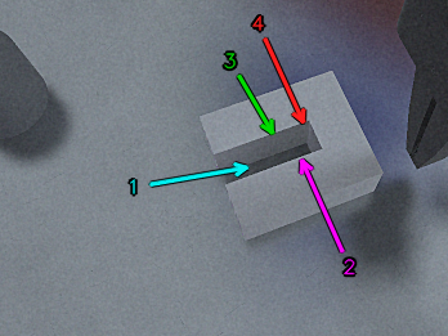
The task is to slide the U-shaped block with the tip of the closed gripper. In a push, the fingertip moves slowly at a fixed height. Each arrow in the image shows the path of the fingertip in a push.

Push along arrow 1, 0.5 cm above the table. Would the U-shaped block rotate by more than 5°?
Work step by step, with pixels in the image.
The push goes from (151, 184) to (246, 167).
In the image, it goes mostly right.
The center of mass is at (293, 153). Projected to the push's height, it's at (293, 160).
The push's line passes through the center of mass.
Pushing right, through the center of mass, slides it with almost no turn.
Answer: No.
